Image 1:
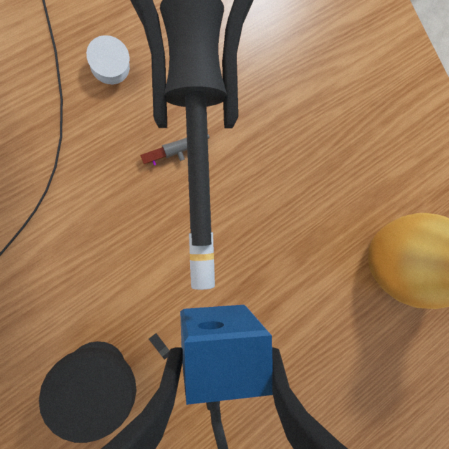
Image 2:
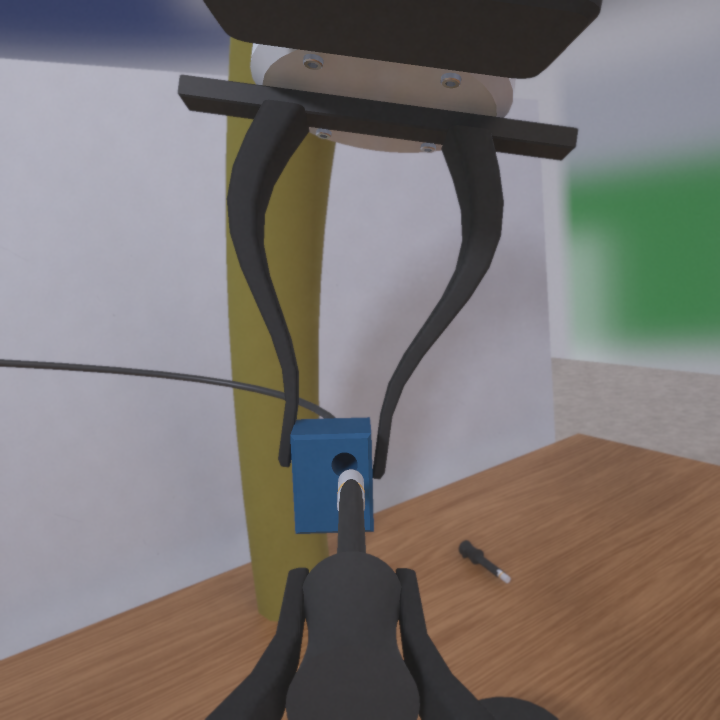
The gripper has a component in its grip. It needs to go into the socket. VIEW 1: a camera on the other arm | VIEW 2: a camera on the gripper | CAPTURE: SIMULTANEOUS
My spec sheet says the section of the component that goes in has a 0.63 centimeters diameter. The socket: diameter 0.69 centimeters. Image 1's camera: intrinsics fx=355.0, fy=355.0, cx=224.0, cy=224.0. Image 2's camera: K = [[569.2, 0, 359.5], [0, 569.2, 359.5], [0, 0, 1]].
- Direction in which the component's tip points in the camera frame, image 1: [0.04, 1.00, 0.03]
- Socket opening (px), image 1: [210, 325]
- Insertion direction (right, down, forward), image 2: [-0.01, -0.18, 0.98]
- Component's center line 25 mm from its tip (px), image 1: [199, 191]
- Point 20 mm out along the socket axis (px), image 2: [343, 496]
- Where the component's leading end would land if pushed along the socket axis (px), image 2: [351, 466]
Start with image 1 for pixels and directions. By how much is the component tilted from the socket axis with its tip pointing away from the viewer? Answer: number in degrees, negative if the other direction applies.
0
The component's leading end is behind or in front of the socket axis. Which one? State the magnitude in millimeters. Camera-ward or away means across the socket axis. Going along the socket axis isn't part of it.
0.3 mm behind
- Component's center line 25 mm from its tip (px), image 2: [351, 528]
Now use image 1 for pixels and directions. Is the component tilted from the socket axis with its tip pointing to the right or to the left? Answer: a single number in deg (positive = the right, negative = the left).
1
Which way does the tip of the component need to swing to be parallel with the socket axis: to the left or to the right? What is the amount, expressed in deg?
1° left
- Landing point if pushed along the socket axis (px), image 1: [204, 325]
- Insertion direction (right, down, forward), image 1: [0.03, 1.00, 0.03]
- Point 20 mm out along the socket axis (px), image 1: [208, 249]
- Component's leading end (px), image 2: [350, 481]
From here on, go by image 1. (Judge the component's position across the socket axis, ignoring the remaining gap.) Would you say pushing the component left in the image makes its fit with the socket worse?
Yes
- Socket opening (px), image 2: [344, 464]
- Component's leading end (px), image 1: [203, 287]
